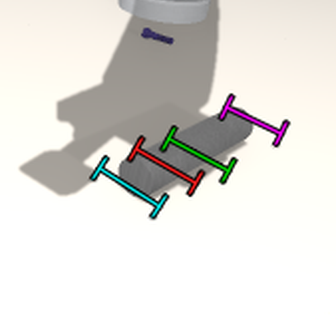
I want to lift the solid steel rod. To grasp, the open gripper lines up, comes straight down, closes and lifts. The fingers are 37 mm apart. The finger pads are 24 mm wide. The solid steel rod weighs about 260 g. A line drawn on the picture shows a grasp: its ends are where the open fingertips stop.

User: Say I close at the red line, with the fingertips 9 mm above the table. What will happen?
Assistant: It's held firmly, and lifts cleanly.
